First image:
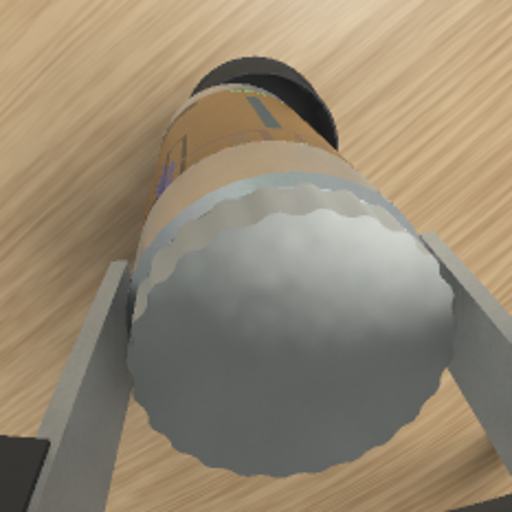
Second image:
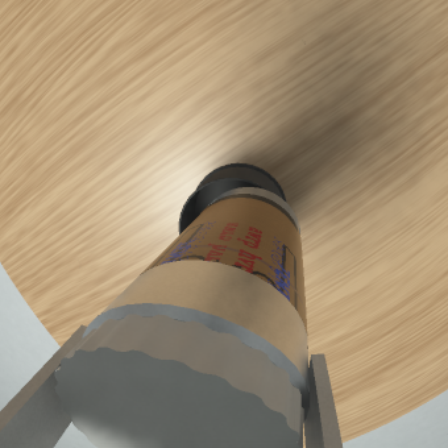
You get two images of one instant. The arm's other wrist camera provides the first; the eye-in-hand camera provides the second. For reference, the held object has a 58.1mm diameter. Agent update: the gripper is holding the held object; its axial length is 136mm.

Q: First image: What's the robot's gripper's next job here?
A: Swing the held object's back end 4 deg left, pivoting on its leading end. Shift the held object 10 mm right. Then guide it straight in.
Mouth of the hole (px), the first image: [259, 151]
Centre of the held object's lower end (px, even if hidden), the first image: [233, 155]
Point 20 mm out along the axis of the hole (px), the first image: [262, 164]
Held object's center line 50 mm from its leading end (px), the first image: [246, 196]
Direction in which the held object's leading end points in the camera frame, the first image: [-0.12, -0.21, 0.97]
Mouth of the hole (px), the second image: [232, 231]
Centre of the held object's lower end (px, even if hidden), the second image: [249, 235]
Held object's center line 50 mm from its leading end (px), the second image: [235, 274]
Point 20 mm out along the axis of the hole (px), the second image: [228, 244]
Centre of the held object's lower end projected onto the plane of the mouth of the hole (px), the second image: [250, 232]
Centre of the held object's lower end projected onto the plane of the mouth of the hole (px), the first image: [233, 153]
